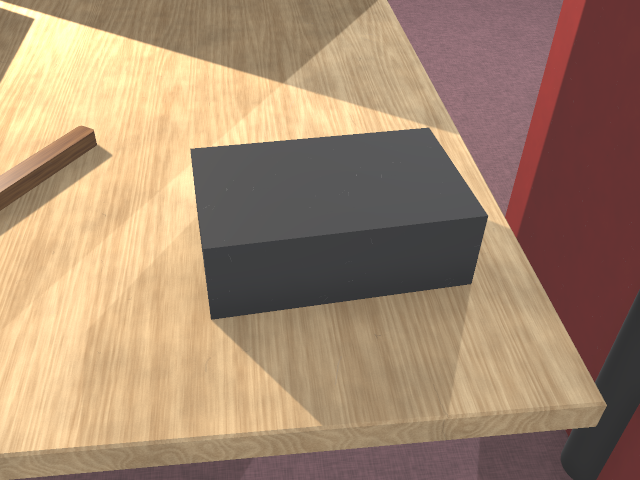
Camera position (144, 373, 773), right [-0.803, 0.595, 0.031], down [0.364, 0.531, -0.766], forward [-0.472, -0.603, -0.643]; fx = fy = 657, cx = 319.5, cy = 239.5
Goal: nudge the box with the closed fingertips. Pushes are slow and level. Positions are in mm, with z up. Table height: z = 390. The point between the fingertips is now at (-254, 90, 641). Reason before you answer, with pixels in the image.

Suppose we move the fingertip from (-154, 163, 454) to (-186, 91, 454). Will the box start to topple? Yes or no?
Center of mass: (329, 215)
Path: (464, 273) to (427, 208)
The push is 64 mm up, and the edge of the base is 79 mm past the center of mass.
Tipping takes table friction over about 1.2, and most tables have less.
Answer: No
